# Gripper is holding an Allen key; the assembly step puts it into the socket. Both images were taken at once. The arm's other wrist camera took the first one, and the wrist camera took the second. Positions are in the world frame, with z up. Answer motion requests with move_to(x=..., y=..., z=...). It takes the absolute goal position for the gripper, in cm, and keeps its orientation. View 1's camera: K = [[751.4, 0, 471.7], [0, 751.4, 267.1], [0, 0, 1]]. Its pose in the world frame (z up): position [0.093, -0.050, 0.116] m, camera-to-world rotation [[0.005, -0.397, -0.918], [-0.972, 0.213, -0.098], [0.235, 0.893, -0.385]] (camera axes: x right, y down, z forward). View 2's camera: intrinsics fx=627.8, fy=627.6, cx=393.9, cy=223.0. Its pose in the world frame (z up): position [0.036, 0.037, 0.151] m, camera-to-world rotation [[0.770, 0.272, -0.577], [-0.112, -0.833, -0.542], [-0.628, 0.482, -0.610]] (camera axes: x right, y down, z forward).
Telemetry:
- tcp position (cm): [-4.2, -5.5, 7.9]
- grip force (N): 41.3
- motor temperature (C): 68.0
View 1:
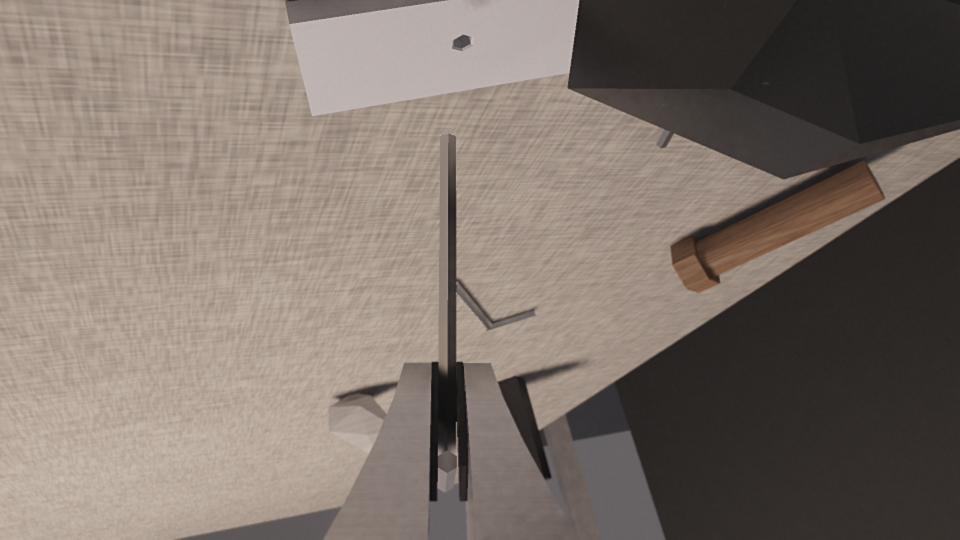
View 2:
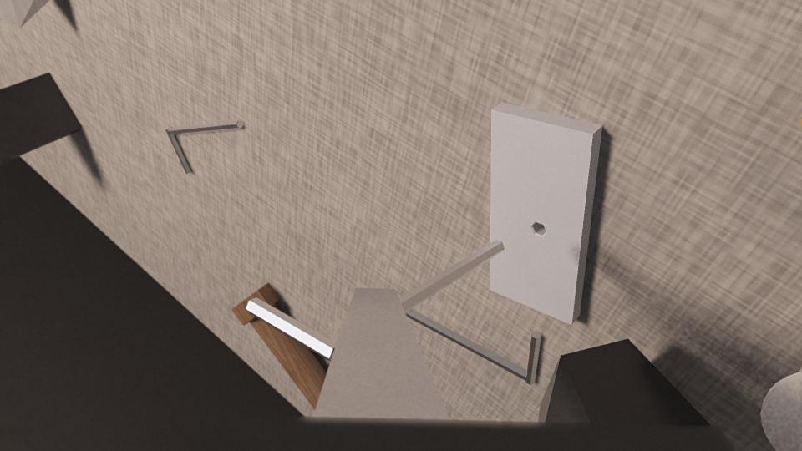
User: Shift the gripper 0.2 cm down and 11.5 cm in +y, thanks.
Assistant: move_to(x=-4.2, y=6.0, z=7.7)
